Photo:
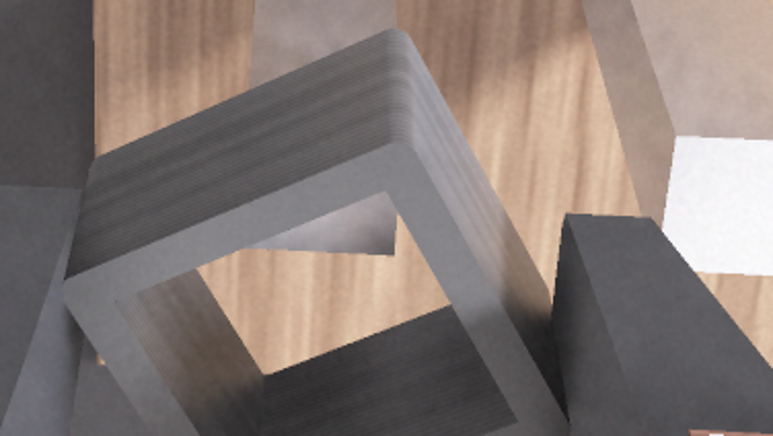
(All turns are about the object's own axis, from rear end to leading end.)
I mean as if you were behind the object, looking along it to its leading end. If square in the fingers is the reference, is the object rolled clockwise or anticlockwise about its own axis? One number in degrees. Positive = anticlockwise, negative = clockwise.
29.6
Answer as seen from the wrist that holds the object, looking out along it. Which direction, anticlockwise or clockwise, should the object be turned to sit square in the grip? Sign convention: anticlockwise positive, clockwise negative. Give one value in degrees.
-29.6
